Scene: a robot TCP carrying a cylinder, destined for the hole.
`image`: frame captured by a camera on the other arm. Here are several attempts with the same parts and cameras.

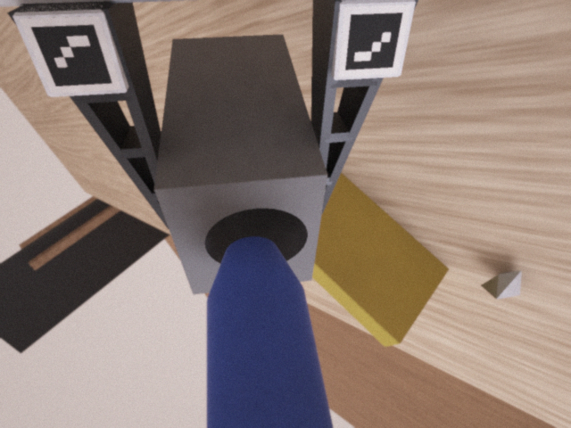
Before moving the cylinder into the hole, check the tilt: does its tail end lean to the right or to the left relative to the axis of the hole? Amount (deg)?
0 degrees
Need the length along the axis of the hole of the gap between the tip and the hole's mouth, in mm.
2.4 mm

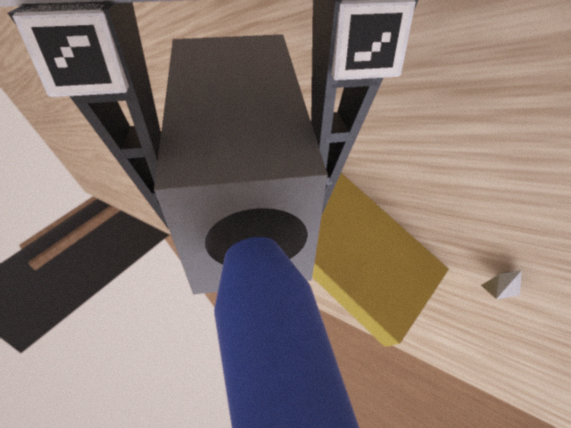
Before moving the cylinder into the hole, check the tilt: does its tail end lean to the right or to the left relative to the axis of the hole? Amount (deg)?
right, 7 degrees
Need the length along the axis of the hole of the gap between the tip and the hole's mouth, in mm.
4.3 mm

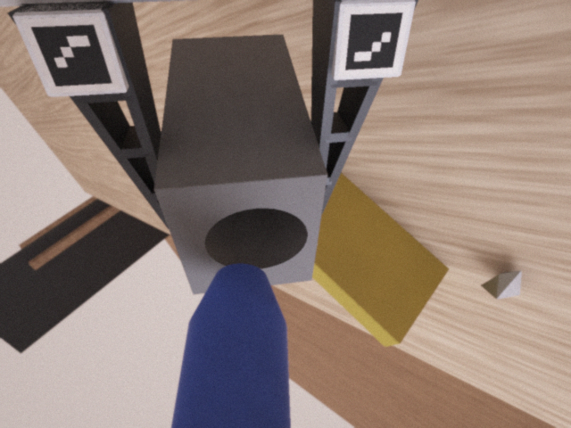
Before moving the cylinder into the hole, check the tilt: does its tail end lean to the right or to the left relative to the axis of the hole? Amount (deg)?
left, 6 degrees
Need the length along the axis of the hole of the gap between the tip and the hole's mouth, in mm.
8.0 mm

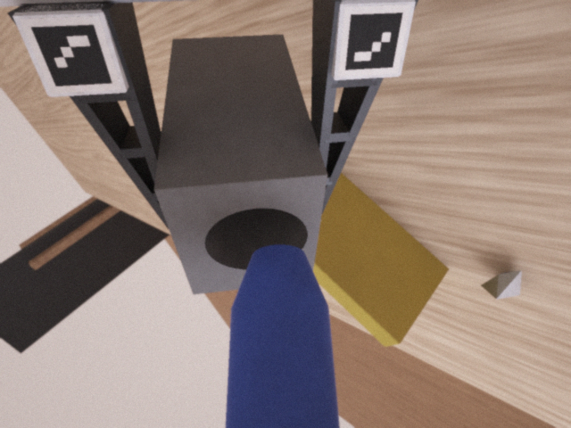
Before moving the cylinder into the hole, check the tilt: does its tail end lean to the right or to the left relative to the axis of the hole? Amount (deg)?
left, 7 degrees
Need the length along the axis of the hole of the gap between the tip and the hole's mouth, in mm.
5.6 mm

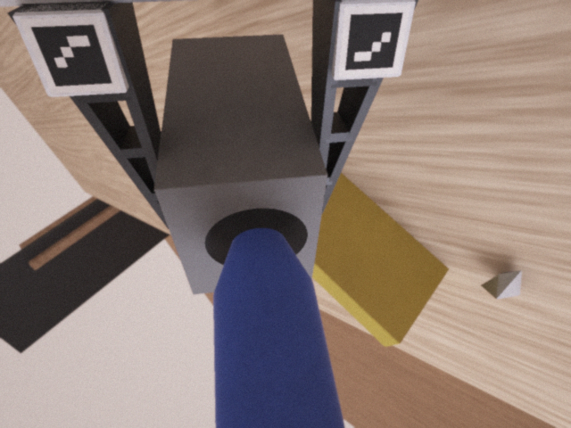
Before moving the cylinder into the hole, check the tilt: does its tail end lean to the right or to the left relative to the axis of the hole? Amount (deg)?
0 degrees
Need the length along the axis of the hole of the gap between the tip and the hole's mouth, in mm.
2.8 mm

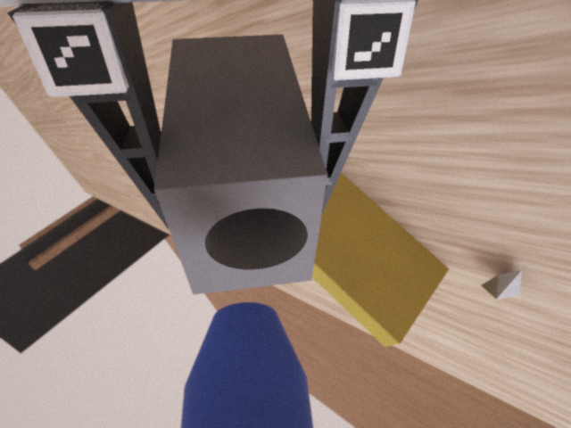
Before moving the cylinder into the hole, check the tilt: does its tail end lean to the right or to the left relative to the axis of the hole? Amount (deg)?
left, 3 degrees
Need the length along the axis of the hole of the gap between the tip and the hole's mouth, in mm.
27.5 mm
